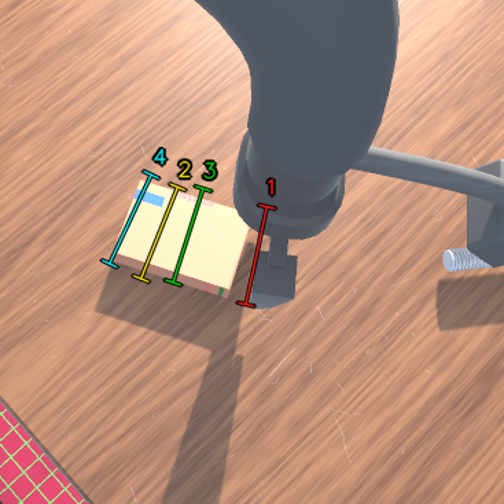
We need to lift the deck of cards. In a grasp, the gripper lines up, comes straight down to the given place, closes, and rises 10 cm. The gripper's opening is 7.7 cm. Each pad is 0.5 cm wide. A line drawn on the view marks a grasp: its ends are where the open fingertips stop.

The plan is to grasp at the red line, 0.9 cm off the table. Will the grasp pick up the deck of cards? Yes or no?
No
